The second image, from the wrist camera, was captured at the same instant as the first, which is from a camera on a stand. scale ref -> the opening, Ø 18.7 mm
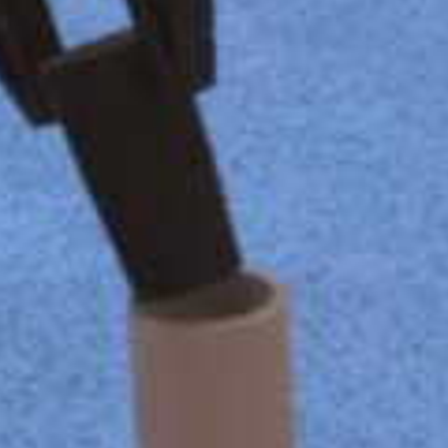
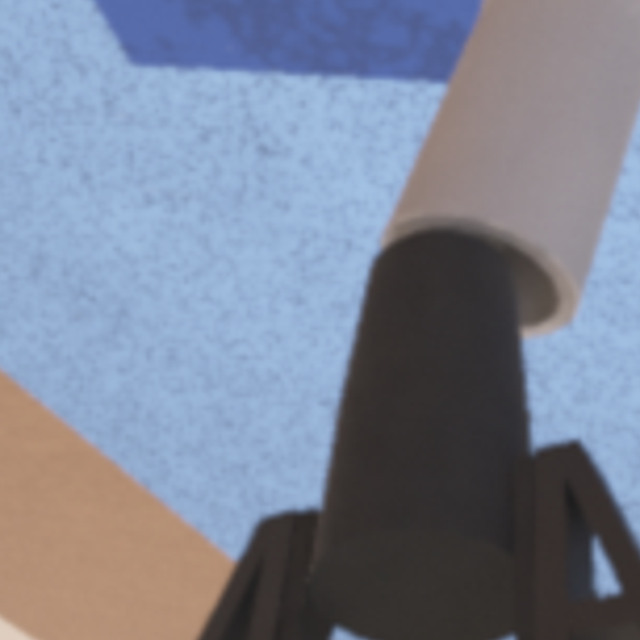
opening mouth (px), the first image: (207, 295)
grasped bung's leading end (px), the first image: (189, 281)
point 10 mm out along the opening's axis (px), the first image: (204, 229)
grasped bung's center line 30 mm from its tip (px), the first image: (117, 81)
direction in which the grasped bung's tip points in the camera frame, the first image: [0.30, 0.93, 0.20]
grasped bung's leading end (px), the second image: (441, 283)
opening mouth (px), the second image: (476, 279)
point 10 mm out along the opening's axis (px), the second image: (447, 357)
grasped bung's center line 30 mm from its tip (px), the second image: (427, 537)
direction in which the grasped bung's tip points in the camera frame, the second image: [0.06, -0.63, 0.77]
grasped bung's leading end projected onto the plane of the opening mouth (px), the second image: (453, 254)
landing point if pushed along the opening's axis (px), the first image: (191, 306)
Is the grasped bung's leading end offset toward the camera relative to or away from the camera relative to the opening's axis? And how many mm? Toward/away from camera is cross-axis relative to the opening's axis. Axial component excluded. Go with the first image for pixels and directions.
toward, 3.9 mm
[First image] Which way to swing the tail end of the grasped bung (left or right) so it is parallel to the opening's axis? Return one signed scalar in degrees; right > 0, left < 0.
16
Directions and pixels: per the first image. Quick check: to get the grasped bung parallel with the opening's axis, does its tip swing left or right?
left
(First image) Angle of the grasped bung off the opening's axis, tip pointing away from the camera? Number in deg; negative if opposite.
-11
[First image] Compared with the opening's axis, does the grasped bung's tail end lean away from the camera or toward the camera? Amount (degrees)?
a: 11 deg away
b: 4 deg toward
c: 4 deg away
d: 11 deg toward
a
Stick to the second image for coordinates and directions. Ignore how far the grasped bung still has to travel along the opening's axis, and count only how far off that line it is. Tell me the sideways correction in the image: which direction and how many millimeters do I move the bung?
Right, 3.4 mm
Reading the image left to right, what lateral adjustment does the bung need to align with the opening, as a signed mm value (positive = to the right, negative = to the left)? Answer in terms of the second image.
+3.4 mm
